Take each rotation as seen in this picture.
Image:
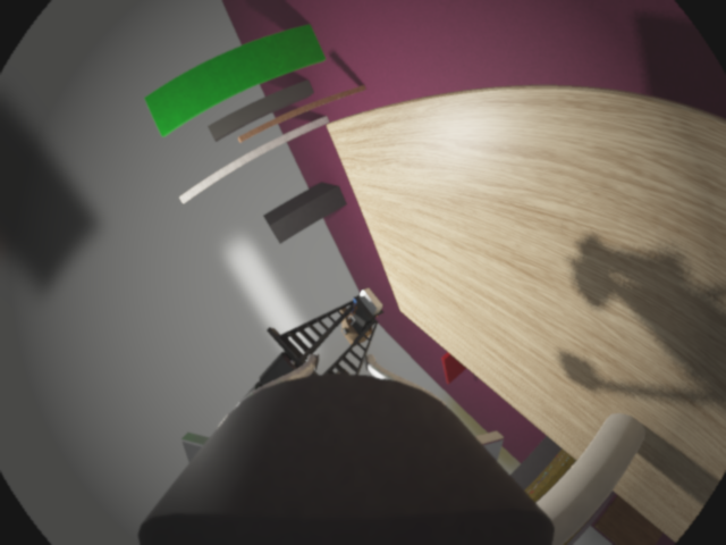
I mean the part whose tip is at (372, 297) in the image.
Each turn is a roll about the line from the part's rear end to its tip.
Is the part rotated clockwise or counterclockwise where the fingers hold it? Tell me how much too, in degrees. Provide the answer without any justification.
clockwise, 13 deg

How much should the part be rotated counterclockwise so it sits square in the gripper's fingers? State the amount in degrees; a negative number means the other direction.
13
